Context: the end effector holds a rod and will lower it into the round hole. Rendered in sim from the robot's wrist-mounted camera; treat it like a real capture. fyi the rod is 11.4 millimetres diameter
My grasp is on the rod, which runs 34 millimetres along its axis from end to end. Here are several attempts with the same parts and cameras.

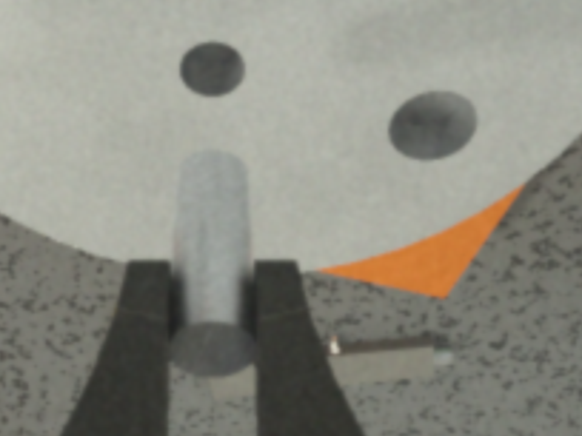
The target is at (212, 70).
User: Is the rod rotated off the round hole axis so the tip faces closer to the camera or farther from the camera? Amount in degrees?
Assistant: 0 degrees

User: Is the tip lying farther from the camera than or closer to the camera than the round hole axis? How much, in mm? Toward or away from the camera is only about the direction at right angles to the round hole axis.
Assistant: 0.0 mm

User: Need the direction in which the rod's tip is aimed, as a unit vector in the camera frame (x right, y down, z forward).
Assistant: [0.00, -0.69, 0.73]

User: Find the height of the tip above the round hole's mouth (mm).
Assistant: 29.3 mm

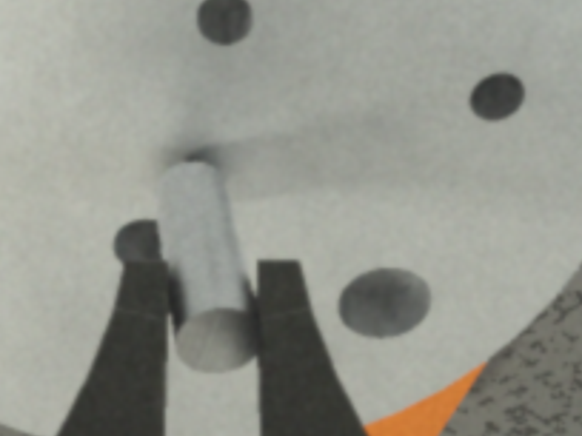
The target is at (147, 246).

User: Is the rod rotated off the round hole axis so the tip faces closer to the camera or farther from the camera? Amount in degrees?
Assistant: Farther, 1 degree

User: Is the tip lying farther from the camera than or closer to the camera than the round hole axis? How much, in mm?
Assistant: Closer, 13.9 mm

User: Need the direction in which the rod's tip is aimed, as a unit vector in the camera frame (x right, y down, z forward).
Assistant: [-0.13, -0.58, 0.80]

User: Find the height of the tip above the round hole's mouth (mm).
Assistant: 3.6 mm

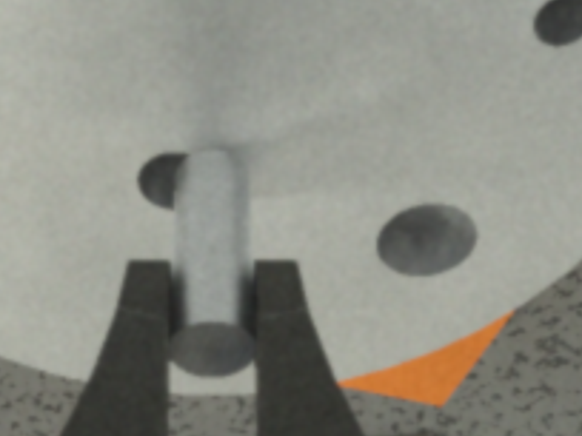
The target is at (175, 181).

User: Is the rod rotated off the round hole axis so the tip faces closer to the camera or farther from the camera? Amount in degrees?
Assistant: Closer, 2 degrees

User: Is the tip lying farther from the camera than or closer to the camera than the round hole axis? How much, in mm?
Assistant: Closer, 1.1 mm

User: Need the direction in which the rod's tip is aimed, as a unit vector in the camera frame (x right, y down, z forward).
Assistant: [0.00, -0.69, 0.73]

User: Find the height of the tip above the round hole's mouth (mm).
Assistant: 0.3 mm

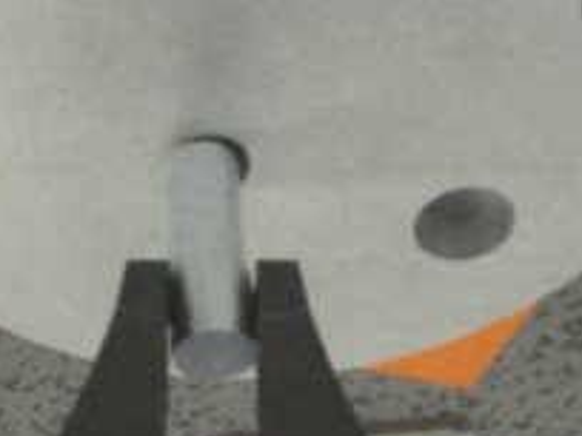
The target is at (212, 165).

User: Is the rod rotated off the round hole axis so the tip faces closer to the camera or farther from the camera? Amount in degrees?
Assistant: Closer, 6 degrees

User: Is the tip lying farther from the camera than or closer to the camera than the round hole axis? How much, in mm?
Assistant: 0.0 mm

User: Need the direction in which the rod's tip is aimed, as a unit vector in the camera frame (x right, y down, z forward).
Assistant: [-0.07, -0.75, 0.66]

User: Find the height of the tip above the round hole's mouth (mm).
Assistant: 0.9 mm

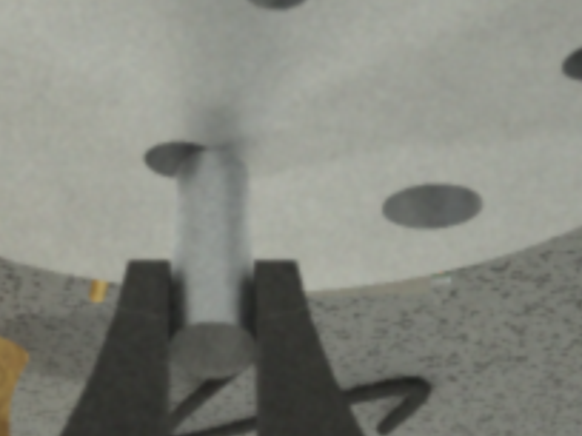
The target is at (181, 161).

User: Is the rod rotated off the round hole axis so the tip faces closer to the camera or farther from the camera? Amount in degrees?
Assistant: Farther, 20 degrees

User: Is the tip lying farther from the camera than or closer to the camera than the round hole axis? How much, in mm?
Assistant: Farther, 1.1 mm

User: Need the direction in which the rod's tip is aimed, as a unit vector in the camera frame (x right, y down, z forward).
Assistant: [0.00, -0.69, 0.73]

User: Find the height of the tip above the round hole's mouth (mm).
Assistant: 2.2 mm

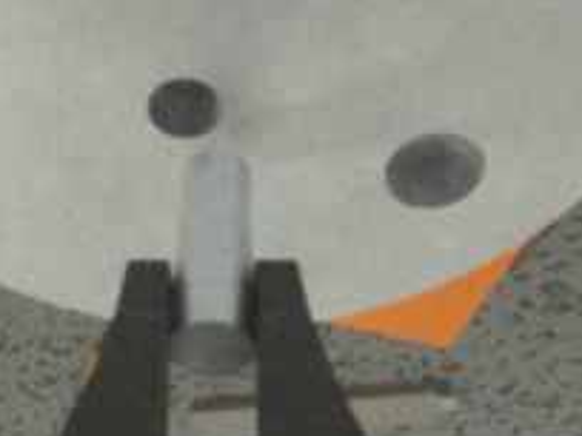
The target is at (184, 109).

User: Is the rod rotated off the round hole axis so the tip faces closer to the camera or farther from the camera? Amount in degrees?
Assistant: 0 degrees

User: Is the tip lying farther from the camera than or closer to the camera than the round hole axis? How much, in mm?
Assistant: Farther, 6.7 mm

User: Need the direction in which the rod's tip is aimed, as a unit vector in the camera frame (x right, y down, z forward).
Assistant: [0.02, -0.68, 0.73]

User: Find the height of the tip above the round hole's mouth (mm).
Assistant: 8.6 mm

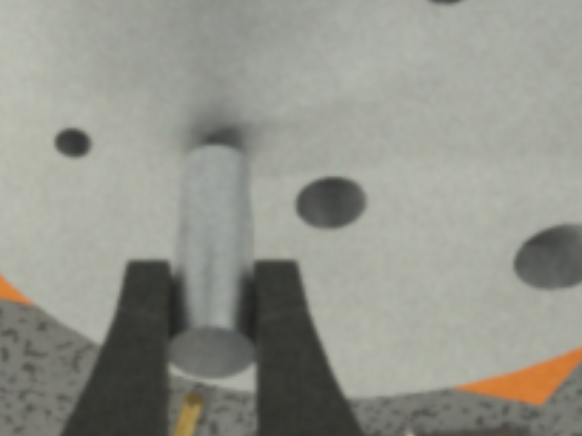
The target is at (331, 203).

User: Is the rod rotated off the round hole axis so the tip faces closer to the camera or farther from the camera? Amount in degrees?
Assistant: Closer, 3 degrees

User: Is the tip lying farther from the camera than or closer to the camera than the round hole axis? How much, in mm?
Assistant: Closer, 11.6 mm

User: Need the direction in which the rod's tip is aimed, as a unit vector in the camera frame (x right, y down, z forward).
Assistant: [0.02, -0.72, 0.69]

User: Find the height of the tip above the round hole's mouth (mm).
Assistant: 3.9 mm

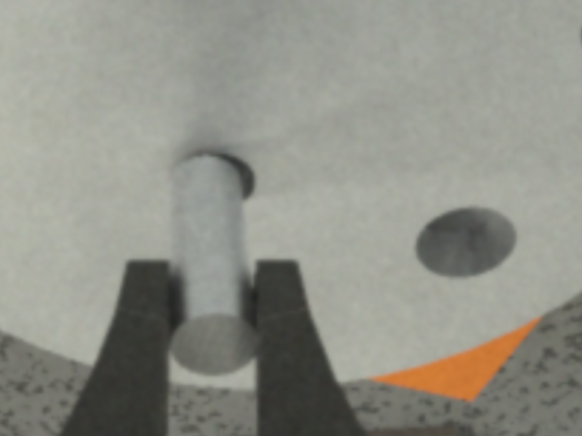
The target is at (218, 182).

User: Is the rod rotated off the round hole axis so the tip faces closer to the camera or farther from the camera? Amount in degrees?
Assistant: Farther, 4 degrees

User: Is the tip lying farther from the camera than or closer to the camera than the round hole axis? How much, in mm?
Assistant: Closer, 0.6 mm

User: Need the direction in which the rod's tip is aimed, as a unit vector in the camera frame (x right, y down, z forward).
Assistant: [-0.05, -0.63, 0.77]

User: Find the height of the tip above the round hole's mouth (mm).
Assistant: 1.7 mm
